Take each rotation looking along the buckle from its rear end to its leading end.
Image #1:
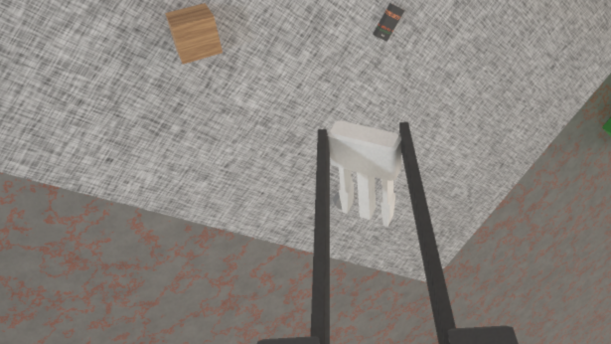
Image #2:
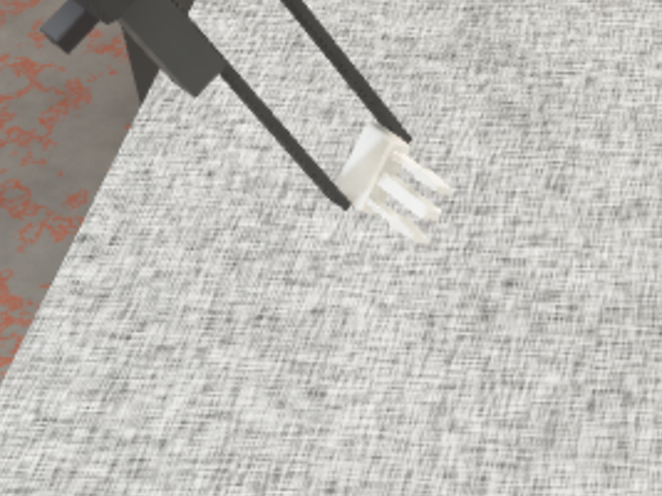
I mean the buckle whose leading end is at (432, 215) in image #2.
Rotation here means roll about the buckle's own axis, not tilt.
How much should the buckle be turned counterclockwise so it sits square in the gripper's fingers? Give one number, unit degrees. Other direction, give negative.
25
